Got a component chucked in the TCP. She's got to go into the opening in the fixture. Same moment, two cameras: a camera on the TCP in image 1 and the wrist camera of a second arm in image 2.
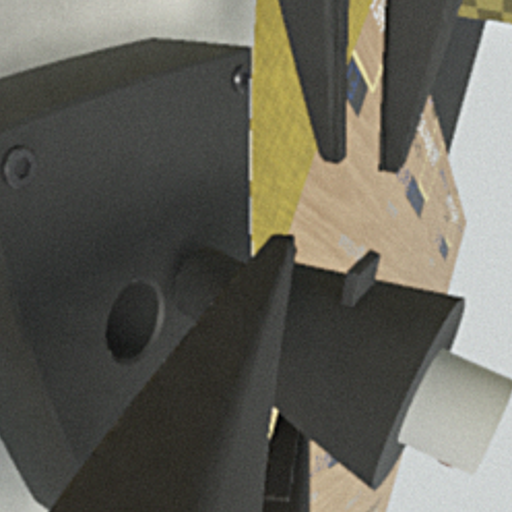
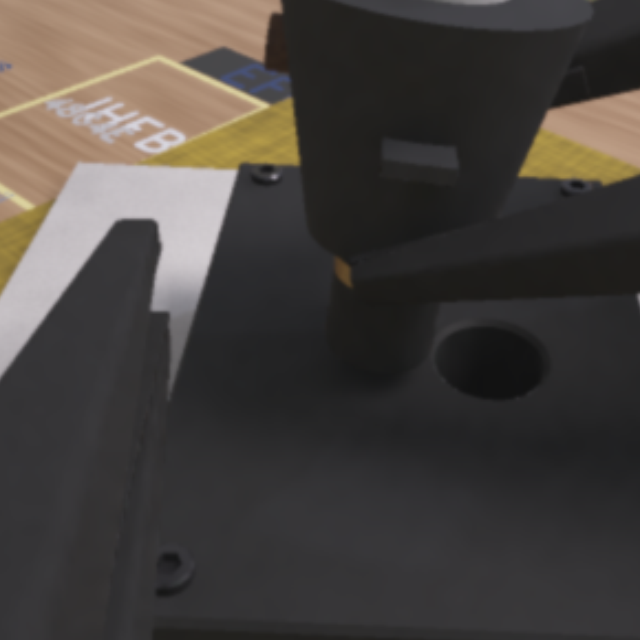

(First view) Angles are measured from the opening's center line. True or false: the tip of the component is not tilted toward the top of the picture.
False

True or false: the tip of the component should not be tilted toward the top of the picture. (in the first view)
True

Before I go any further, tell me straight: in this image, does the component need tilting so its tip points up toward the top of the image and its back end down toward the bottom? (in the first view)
No

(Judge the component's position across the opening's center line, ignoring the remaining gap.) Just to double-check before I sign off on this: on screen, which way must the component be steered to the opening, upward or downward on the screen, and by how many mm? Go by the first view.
Downward, 11.2 mm

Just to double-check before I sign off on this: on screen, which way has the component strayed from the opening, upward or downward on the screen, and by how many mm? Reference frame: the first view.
Upward, 11.2 mm

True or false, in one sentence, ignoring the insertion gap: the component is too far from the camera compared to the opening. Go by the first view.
True, it is too far from the camera.

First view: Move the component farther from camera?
No

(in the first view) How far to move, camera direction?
9.9 mm toward the camera.
